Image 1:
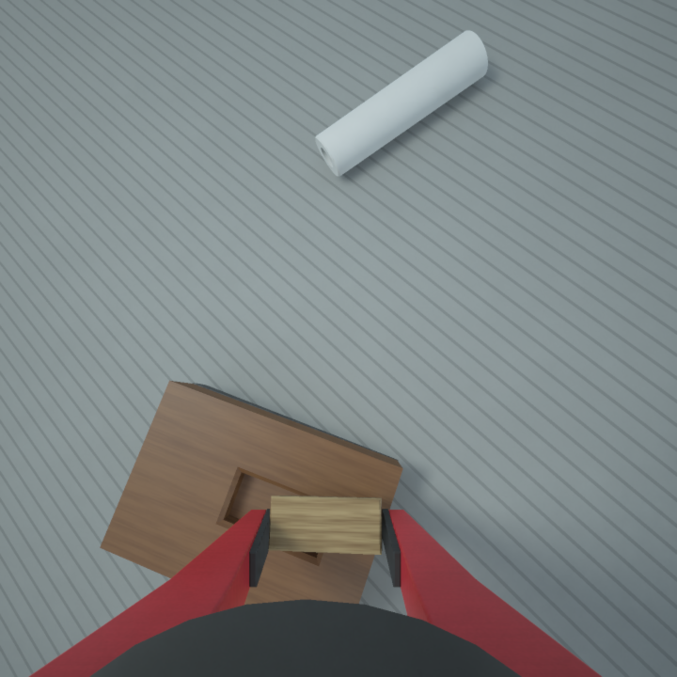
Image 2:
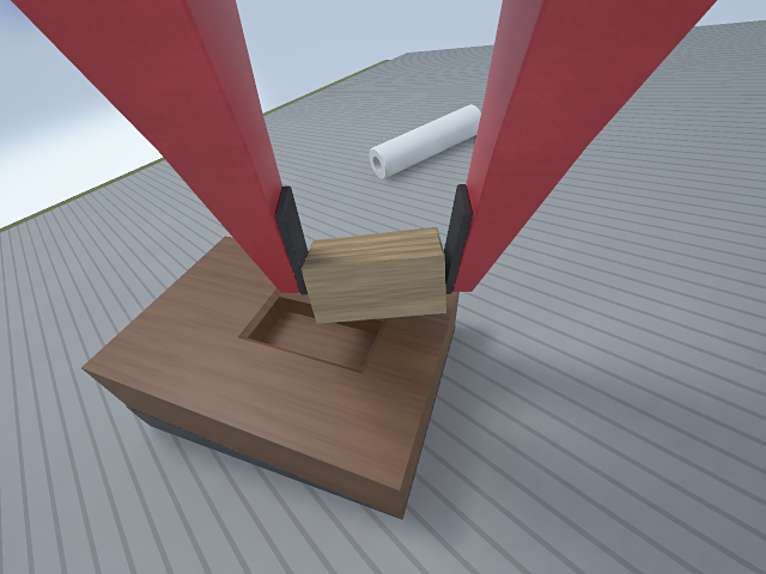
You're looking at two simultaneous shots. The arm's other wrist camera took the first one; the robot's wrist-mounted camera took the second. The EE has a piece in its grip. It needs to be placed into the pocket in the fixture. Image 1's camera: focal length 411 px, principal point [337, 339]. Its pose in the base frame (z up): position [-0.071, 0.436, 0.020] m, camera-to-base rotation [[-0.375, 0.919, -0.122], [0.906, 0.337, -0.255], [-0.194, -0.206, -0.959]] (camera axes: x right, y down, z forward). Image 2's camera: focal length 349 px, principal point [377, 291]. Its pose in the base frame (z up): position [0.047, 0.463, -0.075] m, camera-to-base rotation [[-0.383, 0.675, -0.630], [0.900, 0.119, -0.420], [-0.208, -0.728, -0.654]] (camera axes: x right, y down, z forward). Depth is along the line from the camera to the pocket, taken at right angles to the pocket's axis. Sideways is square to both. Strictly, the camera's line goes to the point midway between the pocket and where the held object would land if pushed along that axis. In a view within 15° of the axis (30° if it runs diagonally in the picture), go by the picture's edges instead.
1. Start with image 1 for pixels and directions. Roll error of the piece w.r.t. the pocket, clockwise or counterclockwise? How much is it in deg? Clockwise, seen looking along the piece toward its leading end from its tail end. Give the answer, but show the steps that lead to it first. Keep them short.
Across its leading end, its midline runs from [331, 543] to [332, 498]
Matched to the pocket, that would run from [324, 541] to [339, 499]
So it's rolled about 20° counterclockwise
So: 20° counterclockwise
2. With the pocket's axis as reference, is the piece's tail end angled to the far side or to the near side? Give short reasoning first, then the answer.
If it were straight, the piece would be seen about 15° from end-on
It's seen about 8° from end-on
Its tail end leans 15 - 8 = 7° to the near side, so its leading end points to the far side
So: near side
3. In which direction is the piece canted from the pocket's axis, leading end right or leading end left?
right
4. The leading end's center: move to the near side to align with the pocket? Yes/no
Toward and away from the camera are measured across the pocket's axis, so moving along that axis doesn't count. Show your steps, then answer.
Image 1: leading end at [331, 520], pocket at [277, 515]
Image 2: leading end at [381, 302], pocket at [314, 326]
Let g be the gap along the axis, d the offset away from image 1's camera, and s the offset to the right in image 1
s ≈ 21.0 mm
In image 1 it looks -11.6 mm out along the axis: 0.3 g + 0.94 d - 0.17 s = -11.6
In image 2 it looks 0.6 mm out along the axis: 0.67 g - 0.5 d - 0.55 s = 0.6
Solving: g = 9.5 mm, d = -11.6 mm
So: no
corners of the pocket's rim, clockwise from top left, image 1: [240, 472], [333, 509], [316, 559], [221, 521]
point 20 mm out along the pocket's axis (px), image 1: [266, 529]
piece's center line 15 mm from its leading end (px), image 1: [326, 523]
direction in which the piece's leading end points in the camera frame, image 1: [0.12, 0.34, 0.93]
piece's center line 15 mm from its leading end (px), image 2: [375, 263]
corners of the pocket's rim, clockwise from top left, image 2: [278, 293], [383, 317], [360, 367], [245, 334]
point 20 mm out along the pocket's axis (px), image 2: [301, 285]
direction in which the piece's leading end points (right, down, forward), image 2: [0.13, 0.82, 0.55]
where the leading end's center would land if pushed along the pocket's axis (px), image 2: [382, 321]
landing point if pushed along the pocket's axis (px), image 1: [333, 514]
